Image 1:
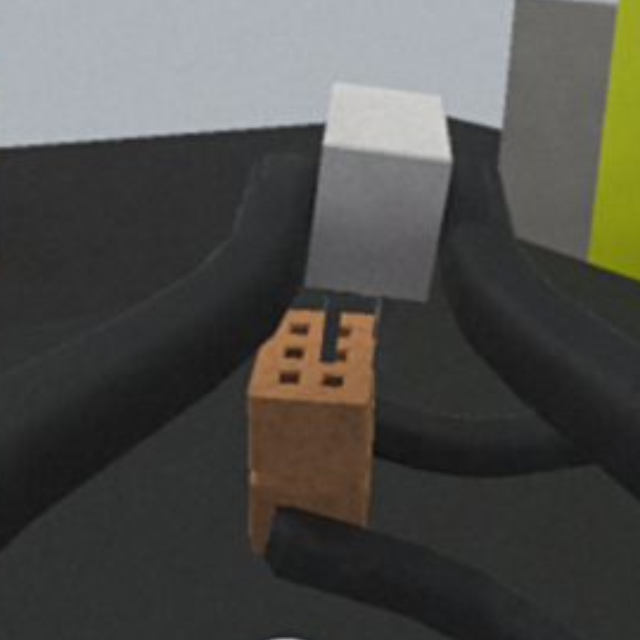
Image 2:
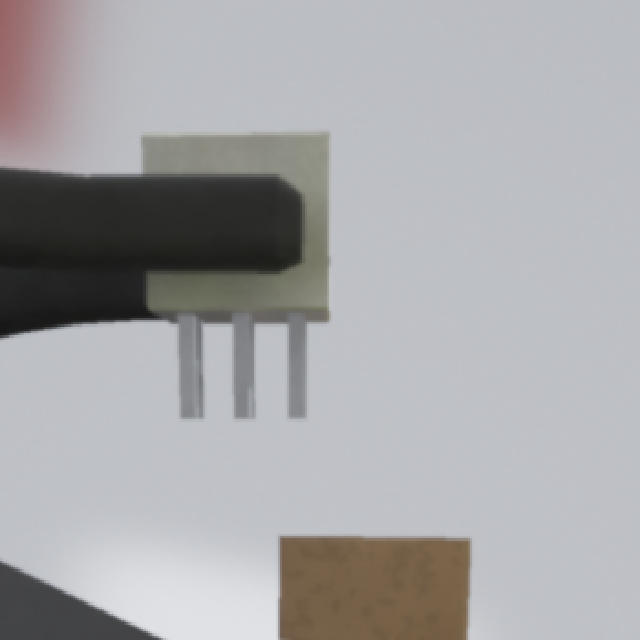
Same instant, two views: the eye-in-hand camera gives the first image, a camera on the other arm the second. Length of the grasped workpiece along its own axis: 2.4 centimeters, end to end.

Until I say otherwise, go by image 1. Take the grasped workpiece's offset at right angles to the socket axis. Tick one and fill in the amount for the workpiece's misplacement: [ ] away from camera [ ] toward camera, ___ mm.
Toward camera, 13 mm
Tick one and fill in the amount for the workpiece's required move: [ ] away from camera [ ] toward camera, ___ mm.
Away from camera, 13 mm
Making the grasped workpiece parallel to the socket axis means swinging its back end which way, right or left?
left
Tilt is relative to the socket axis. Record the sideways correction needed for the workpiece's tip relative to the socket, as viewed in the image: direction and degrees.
Right, 6°
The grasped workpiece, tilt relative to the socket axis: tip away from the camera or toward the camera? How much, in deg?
away, 1°
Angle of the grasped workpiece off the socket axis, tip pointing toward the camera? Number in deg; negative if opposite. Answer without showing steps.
-1
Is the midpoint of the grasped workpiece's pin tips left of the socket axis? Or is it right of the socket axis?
right
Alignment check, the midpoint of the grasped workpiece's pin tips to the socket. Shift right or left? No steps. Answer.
left
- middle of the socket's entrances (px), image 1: (316, 353)
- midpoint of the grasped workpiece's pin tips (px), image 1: (354, 333)
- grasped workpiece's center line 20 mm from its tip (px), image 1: (382, 155)
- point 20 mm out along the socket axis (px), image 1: (317, 199)
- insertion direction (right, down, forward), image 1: [-0.01, 0.93, 0.37]
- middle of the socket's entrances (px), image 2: (374, 537)
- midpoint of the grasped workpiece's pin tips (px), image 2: (245, 419)
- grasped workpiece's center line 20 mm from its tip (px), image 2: (242, 195)
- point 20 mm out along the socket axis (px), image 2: (379, 336)
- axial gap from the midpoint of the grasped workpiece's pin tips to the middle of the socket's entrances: 11 mm
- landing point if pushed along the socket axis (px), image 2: (244, 535)
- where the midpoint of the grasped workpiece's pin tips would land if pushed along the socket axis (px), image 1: (352, 424)
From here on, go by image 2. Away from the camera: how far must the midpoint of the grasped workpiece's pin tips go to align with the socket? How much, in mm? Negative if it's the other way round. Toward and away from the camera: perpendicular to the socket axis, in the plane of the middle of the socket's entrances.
4
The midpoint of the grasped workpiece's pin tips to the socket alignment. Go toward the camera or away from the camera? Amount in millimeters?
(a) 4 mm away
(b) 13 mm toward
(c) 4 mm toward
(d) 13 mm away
a
